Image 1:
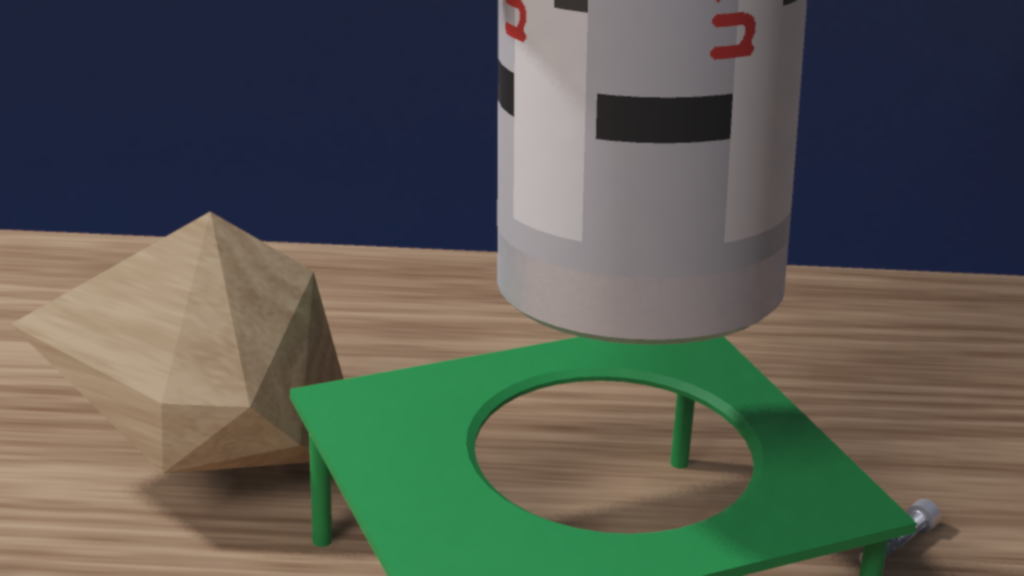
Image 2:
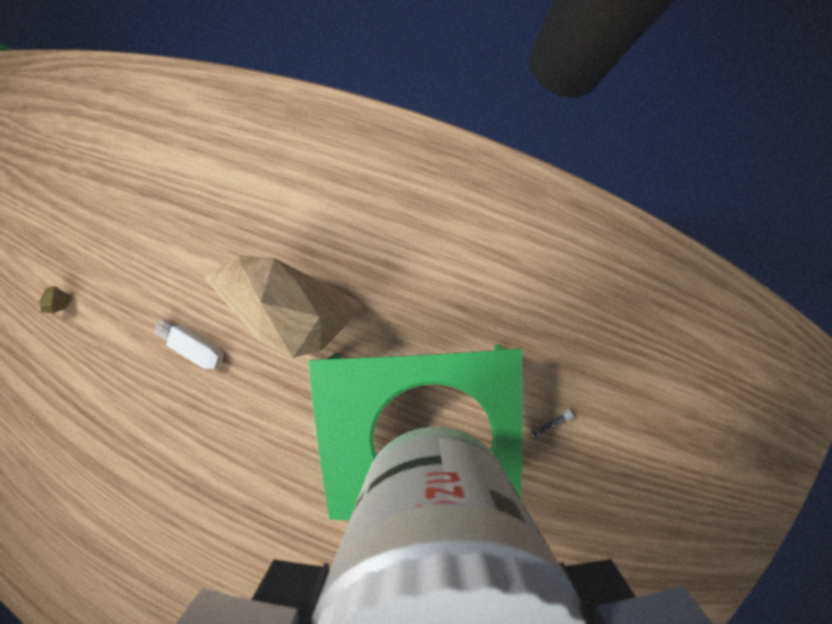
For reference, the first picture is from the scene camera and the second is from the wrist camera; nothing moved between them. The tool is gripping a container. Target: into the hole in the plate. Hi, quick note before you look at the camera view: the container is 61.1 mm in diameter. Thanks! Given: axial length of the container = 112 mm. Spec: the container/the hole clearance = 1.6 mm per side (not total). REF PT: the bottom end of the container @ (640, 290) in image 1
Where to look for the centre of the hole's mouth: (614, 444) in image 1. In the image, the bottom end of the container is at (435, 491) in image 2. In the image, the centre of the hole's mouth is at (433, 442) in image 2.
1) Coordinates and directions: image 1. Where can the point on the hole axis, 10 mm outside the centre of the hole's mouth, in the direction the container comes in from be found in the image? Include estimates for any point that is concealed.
(617, 407)
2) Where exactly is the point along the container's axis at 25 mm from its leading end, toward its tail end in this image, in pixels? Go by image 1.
(644, 179)
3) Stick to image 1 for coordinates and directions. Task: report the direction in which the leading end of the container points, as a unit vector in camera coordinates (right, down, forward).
[-0.01, 0.93, 0.38]
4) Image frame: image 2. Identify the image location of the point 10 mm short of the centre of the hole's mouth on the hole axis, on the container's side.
(433, 449)
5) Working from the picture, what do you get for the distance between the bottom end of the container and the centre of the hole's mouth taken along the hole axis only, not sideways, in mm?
43 mm
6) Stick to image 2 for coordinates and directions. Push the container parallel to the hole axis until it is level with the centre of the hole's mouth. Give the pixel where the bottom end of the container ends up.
(433, 452)
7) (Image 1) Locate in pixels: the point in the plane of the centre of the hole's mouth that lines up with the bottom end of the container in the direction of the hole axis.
(626, 458)
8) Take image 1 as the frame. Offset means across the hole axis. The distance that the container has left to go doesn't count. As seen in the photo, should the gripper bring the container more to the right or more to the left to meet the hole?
It should bring it more to the left.
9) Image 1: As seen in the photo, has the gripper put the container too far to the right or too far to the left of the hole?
It has put it too far to the right.
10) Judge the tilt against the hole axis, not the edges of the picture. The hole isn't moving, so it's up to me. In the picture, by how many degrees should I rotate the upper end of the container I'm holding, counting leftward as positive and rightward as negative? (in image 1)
-2°
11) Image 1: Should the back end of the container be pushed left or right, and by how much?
Right, 2°
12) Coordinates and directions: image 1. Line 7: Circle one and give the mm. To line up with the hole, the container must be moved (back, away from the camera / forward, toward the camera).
Back, away from the camera, 6 mm
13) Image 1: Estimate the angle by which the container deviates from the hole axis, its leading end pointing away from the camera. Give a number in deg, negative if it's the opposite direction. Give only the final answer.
-6
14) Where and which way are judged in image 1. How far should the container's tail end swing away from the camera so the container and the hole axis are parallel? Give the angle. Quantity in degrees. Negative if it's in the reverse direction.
-6
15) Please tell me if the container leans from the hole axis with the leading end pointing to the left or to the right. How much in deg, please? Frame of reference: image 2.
Left, 1°
